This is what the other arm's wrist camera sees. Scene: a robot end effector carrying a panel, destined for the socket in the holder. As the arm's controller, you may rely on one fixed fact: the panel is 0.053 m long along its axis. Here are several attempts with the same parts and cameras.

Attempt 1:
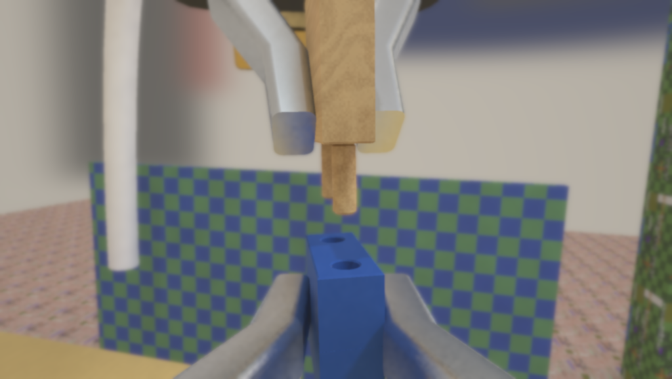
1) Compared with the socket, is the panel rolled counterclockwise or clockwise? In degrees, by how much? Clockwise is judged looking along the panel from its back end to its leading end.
0 deg
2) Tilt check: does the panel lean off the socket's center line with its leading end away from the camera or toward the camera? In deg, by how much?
0 deg
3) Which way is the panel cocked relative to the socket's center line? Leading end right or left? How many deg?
0 deg
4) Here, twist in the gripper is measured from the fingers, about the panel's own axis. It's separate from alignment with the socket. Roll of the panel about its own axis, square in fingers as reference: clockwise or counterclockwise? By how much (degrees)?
0 deg
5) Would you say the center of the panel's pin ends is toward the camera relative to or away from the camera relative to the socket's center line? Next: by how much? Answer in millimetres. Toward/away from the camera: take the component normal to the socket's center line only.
0.0 mm
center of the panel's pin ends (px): (337, 204)

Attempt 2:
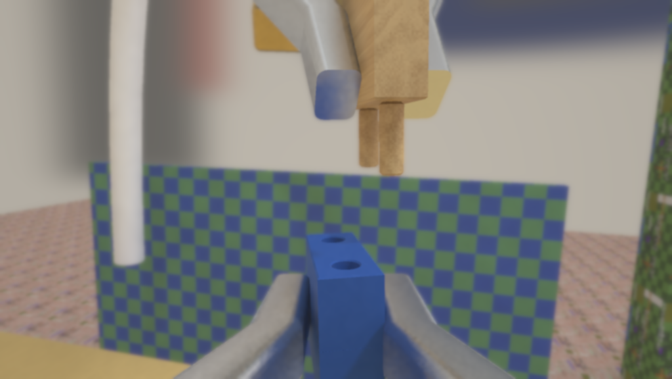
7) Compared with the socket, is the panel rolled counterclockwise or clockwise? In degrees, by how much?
0 deg
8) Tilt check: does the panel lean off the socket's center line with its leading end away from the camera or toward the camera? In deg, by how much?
0 deg
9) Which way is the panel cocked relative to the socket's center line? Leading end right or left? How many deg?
0 deg
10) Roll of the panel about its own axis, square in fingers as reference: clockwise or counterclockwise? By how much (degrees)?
0 deg
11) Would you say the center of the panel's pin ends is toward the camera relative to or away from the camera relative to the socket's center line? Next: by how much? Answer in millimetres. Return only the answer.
0.7 mm toward
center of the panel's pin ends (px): (378, 170)

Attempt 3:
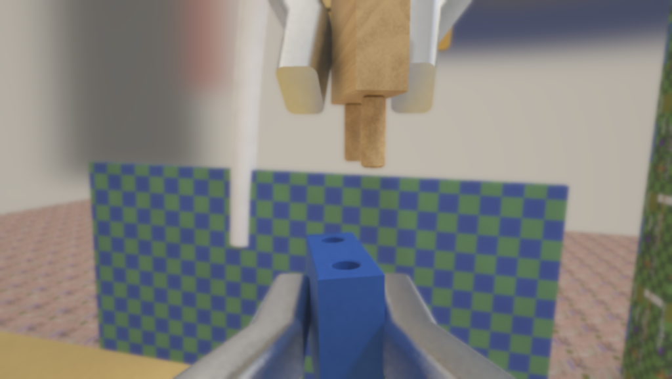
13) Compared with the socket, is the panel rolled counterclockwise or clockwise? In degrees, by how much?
0 deg
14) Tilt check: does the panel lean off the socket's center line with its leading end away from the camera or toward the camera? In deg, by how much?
0 deg
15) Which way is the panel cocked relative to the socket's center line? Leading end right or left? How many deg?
1 deg left
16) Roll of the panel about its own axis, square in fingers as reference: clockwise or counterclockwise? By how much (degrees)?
18 deg counterclockwise
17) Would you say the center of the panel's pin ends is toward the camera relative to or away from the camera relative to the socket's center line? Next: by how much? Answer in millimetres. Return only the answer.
0.9 mm away
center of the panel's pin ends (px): (362, 163)
